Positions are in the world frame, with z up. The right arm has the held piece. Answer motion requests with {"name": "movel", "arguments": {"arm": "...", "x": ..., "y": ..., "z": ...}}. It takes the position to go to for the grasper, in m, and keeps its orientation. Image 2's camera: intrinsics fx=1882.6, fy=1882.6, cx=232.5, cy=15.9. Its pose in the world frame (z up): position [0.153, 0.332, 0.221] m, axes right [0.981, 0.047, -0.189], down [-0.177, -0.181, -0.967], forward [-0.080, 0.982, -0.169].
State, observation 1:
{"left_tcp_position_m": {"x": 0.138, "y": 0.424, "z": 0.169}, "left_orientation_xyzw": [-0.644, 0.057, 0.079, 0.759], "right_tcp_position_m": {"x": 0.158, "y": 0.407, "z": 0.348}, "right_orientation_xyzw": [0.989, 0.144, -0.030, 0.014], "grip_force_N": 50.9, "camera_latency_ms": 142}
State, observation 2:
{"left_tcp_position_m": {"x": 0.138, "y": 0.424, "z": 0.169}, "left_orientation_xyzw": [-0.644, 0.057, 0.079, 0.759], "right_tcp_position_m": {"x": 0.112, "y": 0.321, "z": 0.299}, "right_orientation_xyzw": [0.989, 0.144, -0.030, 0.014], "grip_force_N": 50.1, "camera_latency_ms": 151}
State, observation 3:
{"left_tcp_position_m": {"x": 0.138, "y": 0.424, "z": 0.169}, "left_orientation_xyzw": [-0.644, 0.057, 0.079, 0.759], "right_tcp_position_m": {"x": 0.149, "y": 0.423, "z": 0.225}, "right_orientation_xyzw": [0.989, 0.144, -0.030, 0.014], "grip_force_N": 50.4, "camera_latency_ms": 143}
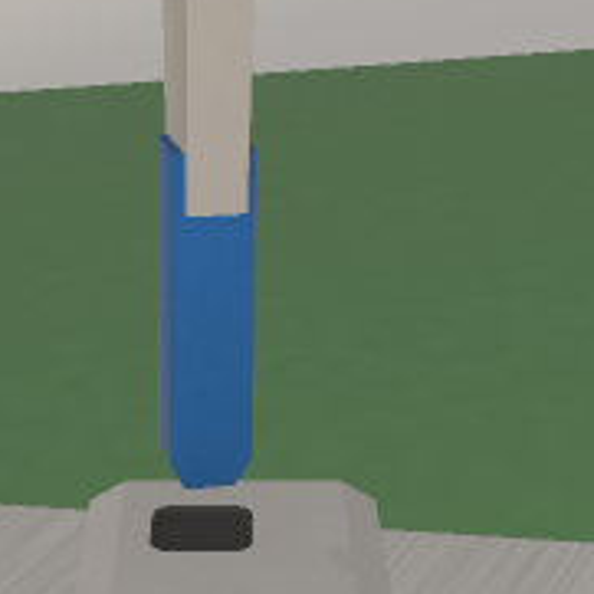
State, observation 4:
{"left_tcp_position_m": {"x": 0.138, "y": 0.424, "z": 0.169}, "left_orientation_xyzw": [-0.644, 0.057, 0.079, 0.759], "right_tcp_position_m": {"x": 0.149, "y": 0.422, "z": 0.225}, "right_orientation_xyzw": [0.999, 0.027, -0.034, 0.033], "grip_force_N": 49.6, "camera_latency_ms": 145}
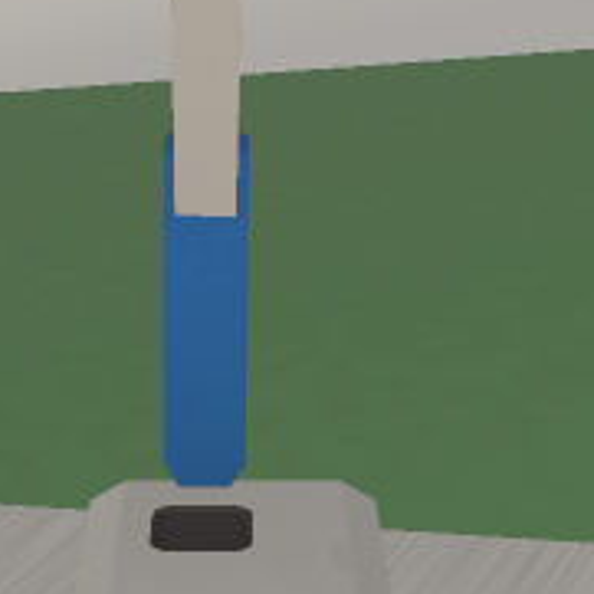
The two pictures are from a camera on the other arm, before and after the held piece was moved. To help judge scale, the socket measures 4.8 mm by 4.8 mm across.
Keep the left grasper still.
{"name": "movel", "arguments": {"arm": "left", "x": 0.138, "y": 0.424, "z": 0.169}}
